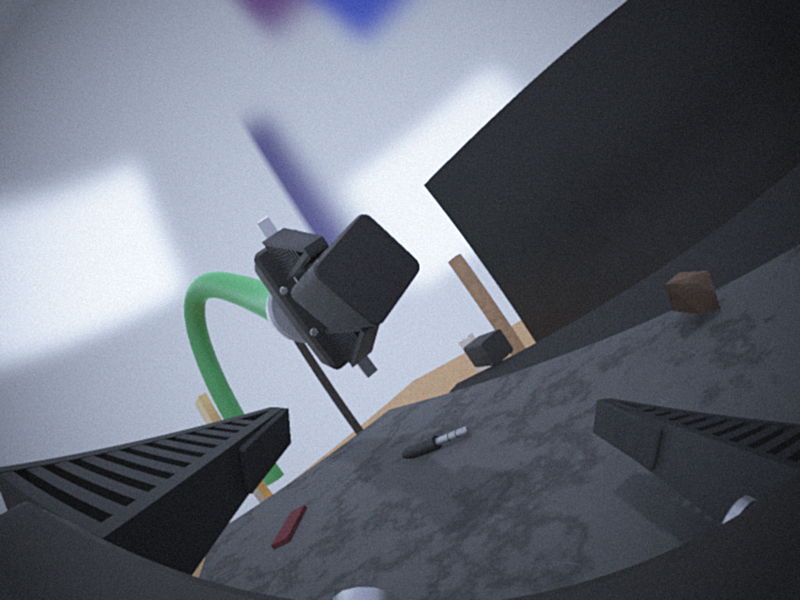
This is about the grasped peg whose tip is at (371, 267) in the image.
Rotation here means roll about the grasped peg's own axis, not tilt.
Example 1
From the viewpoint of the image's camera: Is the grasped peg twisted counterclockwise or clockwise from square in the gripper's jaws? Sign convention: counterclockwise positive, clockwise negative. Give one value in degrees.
14
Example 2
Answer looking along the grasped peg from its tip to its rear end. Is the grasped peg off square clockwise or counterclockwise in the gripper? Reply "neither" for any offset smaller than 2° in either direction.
Counterclockwise
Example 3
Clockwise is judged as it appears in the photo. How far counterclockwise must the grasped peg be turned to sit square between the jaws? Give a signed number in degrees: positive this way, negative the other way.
-14
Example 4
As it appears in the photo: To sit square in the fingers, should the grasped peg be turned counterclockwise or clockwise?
Clockwise
